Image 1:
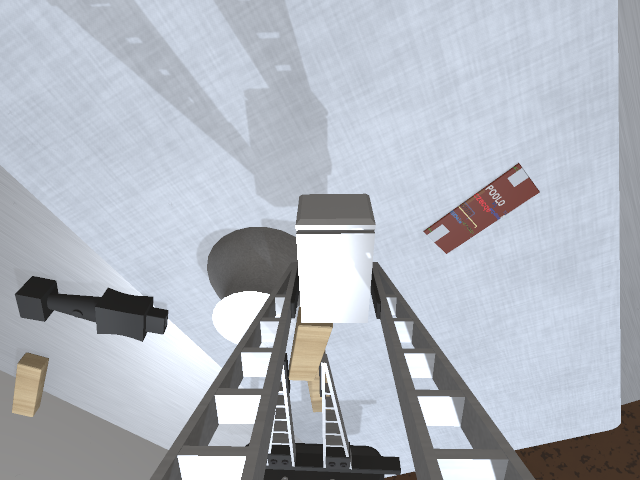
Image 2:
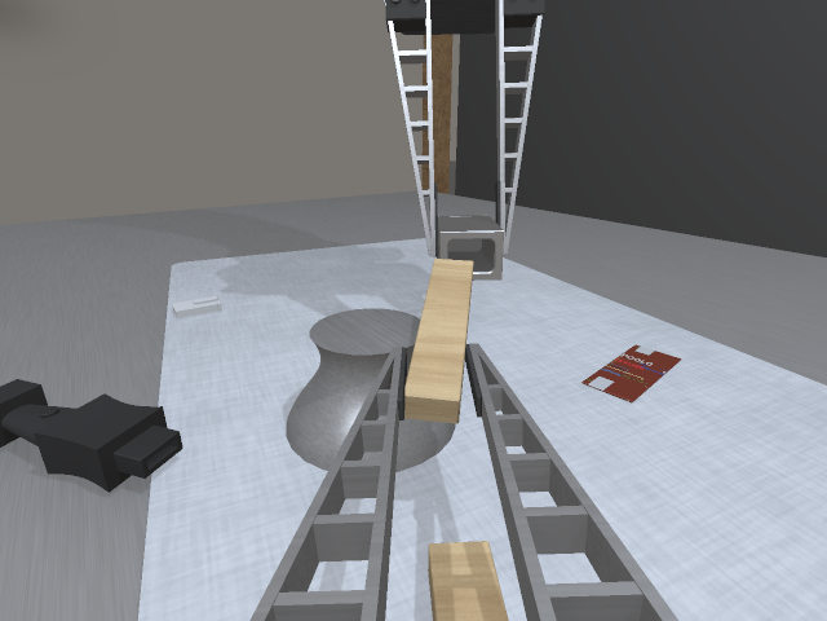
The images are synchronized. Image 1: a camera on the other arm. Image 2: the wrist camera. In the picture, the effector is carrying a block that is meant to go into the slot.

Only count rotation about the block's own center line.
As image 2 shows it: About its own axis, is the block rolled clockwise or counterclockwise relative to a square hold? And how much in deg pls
clockwise, 2.5°
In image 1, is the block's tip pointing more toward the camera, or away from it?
toward
